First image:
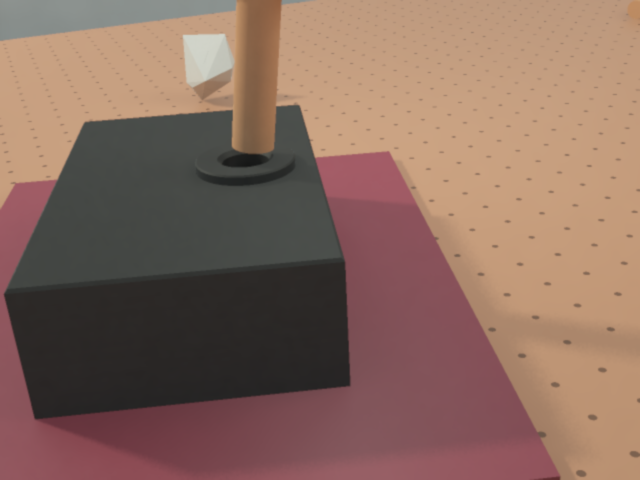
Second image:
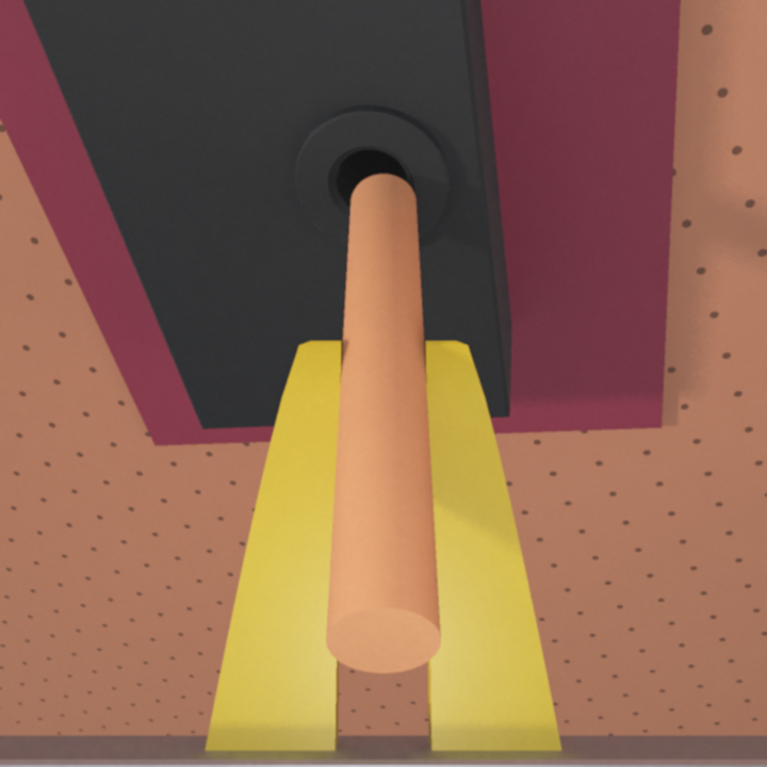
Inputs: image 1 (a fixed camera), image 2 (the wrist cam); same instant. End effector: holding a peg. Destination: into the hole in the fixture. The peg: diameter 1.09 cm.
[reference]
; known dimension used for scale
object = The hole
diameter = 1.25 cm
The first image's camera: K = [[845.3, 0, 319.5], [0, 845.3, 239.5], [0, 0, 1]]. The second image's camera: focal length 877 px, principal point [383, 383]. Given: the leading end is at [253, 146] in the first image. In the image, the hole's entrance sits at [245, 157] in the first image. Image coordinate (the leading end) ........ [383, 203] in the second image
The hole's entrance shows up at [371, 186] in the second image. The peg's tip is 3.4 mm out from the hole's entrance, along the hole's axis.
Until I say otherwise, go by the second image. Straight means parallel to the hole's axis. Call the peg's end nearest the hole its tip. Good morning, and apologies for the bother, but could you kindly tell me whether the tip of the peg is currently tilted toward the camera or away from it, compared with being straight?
Away
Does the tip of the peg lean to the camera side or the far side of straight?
It leans to the far side, by 2°.
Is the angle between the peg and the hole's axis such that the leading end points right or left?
Left
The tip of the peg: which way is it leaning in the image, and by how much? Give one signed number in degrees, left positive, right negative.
7°
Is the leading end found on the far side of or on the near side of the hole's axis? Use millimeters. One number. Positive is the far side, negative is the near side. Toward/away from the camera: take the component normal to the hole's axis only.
0.5
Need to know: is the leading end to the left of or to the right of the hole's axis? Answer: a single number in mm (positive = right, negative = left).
2.8
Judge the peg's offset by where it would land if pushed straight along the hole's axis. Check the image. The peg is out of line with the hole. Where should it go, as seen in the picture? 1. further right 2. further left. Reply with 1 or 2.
2
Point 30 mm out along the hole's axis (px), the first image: [234, 43]
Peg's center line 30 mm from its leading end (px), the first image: [257, 30]
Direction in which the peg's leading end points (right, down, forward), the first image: [-0.07, 0.90, 0.43]
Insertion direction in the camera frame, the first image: [0.05, 0.90, 0.44]
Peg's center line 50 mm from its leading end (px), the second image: [383, 403]
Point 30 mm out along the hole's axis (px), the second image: [343, 288]
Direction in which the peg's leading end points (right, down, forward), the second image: [0.00, -0.65, 0.76]
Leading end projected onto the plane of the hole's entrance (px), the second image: [386, 193]
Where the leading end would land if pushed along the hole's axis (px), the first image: [254, 158]
